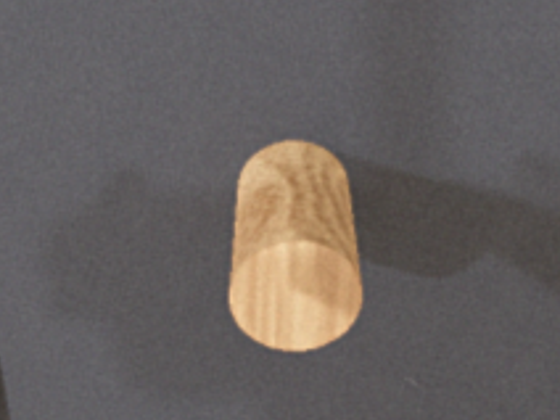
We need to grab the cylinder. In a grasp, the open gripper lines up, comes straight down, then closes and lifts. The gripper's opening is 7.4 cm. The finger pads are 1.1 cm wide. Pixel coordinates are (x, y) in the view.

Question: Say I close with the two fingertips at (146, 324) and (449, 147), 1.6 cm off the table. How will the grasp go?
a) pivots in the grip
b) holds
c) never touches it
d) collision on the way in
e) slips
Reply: b
